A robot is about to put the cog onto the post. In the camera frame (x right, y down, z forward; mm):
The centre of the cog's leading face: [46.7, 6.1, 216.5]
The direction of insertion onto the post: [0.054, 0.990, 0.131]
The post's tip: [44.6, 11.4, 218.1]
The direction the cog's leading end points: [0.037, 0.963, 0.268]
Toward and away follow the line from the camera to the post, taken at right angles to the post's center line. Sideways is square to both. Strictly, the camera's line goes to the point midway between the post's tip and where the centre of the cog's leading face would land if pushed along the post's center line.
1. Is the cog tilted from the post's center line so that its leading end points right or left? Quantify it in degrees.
left, 3°

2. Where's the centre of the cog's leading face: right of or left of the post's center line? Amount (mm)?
right, 2 mm

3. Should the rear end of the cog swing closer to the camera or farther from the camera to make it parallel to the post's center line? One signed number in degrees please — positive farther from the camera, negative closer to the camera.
8
